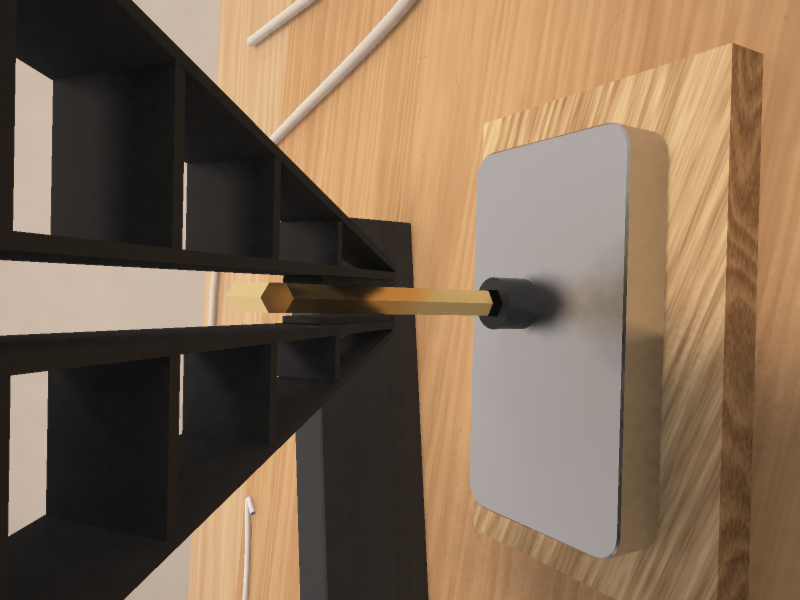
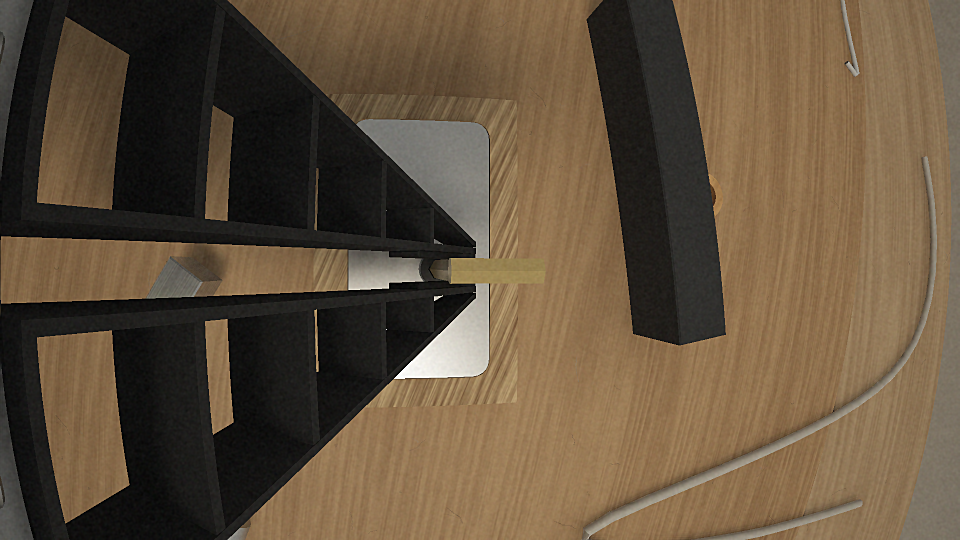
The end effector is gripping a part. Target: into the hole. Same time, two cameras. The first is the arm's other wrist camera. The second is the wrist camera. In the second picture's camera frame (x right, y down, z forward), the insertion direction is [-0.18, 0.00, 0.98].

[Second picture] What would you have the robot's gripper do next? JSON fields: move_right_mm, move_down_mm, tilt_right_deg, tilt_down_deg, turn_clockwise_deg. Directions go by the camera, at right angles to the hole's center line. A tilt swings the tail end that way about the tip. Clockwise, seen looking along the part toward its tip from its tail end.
{"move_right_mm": 0.1, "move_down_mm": 0.0, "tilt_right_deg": 0, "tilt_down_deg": 0, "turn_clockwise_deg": 0}
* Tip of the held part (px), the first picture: [485, 303]
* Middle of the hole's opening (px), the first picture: [492, 303]
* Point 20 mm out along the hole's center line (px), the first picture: [418, 302]
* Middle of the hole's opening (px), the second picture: [438, 269]
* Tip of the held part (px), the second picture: [439, 269]
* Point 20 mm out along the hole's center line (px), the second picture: [446, 269]
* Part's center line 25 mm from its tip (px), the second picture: [449, 269]
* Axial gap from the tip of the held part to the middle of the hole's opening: 2 mm
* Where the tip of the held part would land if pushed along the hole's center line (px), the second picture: [438, 269]
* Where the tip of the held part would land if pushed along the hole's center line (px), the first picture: [492, 303]
